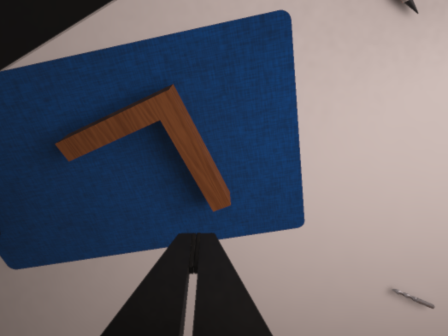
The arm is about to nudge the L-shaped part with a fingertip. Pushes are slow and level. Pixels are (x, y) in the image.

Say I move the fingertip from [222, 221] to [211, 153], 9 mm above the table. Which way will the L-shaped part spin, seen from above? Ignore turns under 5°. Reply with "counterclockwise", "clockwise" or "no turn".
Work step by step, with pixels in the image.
In the image, it goes mostly up.
The center of mass is at [159, 141].
The push's line passes right of the center of mass.
Pushing up, right of the center of mass, turns it counterclockwise.
Answer: counterclockwise
